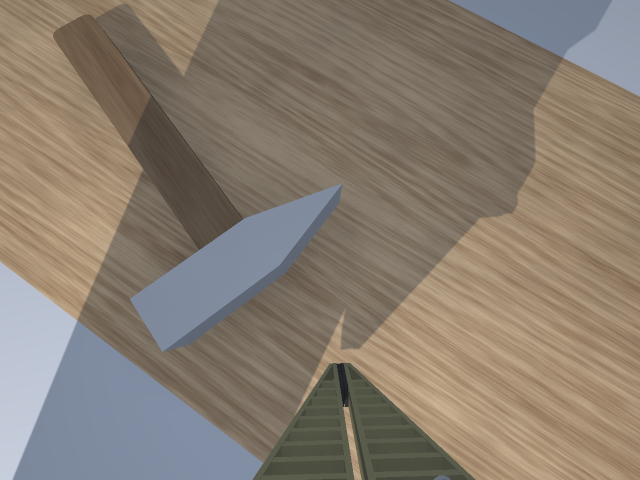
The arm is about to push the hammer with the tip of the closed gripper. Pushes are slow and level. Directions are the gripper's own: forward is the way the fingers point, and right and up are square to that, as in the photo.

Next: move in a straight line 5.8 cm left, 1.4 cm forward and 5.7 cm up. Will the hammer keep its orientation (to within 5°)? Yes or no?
Yes

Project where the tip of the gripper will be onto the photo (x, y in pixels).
(231, 261)

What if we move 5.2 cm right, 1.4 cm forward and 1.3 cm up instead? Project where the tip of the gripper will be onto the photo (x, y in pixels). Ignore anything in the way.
(431, 335)

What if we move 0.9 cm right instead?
(357, 371)

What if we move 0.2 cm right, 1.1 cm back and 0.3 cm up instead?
(346, 374)

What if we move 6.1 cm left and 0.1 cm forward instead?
(220, 374)

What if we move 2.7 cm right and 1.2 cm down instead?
(393, 393)
